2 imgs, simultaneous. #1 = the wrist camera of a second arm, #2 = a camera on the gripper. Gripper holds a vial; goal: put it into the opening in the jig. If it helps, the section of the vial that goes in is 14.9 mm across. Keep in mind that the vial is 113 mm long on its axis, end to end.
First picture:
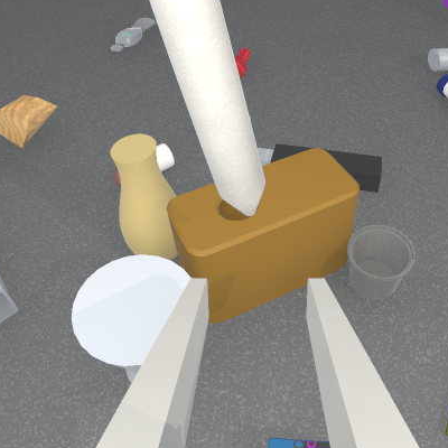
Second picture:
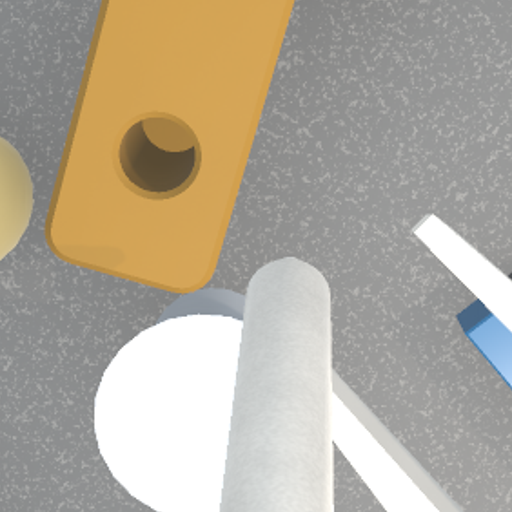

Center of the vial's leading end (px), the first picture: (249, 211)
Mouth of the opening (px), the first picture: (237, 204)
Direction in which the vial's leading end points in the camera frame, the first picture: [0.18, 0.65, 0.74]
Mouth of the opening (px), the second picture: (156, 156)
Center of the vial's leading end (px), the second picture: (290, 265)
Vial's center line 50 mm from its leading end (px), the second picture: (282, 404)
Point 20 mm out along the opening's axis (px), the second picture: (147, 174)
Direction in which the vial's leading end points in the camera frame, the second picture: [0.04, -0.43, 0.90]
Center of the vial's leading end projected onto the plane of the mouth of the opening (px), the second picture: (287, 231)
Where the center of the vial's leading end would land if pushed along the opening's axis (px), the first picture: (252, 262)
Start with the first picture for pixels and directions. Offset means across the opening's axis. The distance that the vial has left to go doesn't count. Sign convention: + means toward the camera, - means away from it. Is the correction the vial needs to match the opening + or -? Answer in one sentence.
The correction is -.
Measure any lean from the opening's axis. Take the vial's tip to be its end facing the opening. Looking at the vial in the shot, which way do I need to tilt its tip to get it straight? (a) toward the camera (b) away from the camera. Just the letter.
a
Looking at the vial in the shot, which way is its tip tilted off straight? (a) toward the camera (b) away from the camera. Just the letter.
b
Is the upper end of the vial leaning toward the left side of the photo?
Yes
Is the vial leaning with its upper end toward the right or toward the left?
Its upper end is leaning toward the left.
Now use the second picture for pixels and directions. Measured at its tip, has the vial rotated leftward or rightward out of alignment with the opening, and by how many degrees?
Rightward, 2°
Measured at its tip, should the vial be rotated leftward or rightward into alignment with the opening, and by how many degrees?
Leftward, 2°
